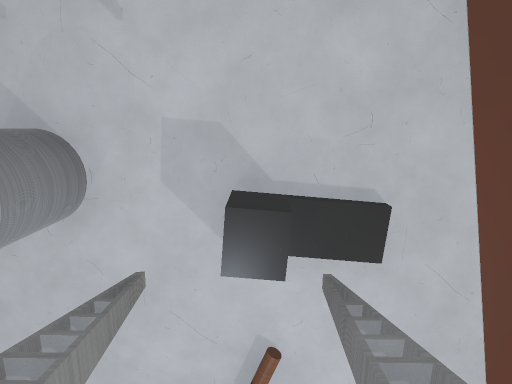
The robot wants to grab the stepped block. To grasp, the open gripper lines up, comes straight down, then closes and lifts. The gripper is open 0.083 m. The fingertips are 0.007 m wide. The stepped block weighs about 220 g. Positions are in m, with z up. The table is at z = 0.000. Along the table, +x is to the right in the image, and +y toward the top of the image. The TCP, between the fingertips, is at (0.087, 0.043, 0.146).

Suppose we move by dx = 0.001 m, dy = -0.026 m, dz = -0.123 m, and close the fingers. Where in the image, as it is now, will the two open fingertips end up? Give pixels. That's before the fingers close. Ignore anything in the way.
(198, 238) and (292, 240)

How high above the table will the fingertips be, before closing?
0.022 m

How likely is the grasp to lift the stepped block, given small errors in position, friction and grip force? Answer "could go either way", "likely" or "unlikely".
likely
